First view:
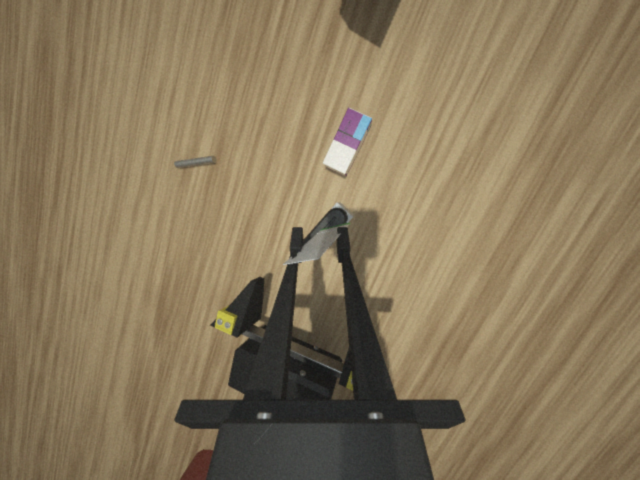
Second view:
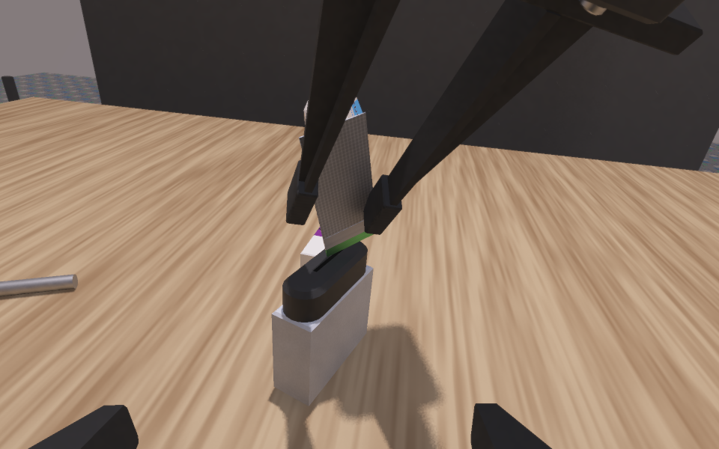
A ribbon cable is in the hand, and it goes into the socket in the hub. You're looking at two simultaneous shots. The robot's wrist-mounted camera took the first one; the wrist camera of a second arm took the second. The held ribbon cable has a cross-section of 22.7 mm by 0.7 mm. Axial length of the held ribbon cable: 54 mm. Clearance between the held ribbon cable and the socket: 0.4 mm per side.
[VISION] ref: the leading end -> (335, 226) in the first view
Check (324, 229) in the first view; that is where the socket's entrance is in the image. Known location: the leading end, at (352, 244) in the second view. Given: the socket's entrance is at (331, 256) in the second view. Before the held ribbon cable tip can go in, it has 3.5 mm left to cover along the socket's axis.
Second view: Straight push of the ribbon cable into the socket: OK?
Not yet. Tilt the ribbon cable's rear end 10 degrees right and 18 degrees to the far side, pivoting on its leading end. Turn it 32 degrees counterclockwise, as seen from its rear end. Shift the ribbon cable 8 mm left and 5 mm to the near side. Then guide it straight in.
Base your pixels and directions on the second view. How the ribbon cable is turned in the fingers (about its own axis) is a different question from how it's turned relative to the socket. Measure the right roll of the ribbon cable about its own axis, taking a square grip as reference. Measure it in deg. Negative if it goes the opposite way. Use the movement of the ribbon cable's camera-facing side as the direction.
22
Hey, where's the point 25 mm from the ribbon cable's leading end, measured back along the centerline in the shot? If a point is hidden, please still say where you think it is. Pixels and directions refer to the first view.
(322, 239)
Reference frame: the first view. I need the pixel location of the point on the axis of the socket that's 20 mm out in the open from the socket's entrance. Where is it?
(319, 232)
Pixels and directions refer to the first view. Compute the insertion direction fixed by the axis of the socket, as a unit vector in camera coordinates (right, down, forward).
[0.18, -0.15, 0.97]
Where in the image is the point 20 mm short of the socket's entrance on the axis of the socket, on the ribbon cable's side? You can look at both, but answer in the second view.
(334, 210)
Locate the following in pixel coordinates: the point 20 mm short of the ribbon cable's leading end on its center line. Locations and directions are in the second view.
(346, 207)
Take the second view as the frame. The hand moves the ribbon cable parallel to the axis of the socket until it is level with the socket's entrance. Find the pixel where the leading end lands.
(351, 251)
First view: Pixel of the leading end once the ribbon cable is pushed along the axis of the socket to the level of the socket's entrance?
(336, 225)
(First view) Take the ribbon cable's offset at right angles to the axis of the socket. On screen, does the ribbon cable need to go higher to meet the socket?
No
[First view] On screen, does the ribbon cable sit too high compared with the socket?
Yes
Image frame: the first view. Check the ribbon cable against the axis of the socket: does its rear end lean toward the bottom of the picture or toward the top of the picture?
down
